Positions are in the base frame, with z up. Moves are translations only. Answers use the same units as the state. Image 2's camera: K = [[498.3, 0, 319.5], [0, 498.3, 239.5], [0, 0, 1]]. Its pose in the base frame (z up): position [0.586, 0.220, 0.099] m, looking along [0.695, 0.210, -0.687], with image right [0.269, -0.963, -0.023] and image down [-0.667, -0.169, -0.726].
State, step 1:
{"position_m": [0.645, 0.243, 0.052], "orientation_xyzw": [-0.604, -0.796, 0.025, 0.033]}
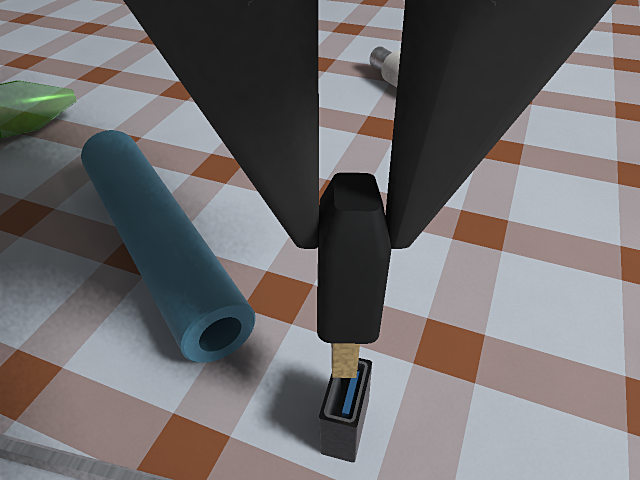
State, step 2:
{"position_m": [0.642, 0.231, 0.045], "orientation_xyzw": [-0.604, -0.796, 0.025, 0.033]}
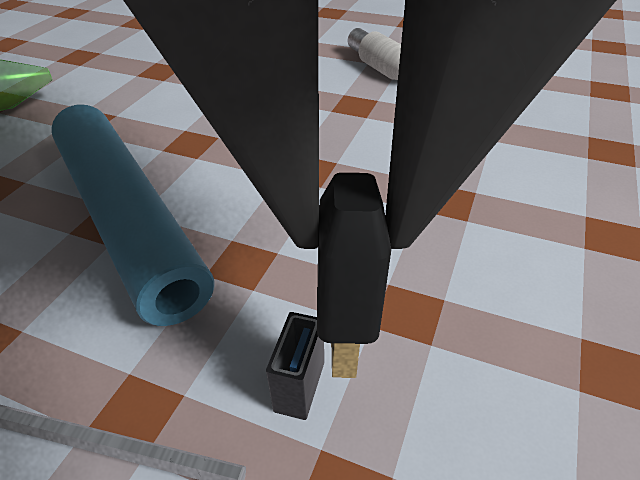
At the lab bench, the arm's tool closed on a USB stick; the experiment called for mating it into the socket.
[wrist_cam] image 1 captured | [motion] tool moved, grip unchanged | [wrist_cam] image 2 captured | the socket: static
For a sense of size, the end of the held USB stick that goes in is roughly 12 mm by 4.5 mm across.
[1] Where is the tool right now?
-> [0.642, 0.231, 0.045]

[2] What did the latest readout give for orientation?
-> [-0.604, -0.796, 0.025, 0.033]

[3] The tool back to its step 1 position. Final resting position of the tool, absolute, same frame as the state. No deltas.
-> [0.645, 0.243, 0.052]
